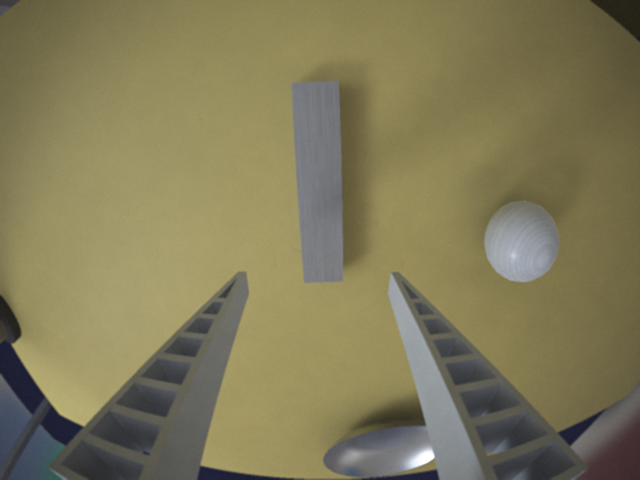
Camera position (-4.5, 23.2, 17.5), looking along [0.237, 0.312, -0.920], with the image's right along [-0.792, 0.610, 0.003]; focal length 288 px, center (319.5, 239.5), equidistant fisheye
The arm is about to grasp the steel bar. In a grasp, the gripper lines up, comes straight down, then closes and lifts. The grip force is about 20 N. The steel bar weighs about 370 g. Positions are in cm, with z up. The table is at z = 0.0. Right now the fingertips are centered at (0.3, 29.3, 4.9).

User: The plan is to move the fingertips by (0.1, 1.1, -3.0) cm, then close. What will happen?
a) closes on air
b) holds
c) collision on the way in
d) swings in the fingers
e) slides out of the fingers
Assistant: a

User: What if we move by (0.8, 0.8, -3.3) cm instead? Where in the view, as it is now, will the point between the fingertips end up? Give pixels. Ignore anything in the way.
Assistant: (316, 271)

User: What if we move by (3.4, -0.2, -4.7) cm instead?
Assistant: (278, 271)

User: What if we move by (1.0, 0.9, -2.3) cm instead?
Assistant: (315, 282)
